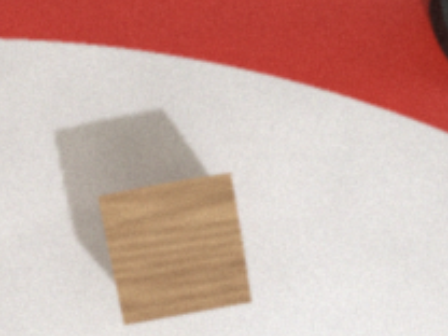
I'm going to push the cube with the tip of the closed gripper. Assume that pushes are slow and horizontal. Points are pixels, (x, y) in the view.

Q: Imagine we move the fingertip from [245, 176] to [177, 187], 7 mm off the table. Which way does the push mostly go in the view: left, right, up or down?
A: left

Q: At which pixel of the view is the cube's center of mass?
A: [173, 244]

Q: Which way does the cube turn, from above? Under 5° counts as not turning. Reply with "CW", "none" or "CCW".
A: CCW
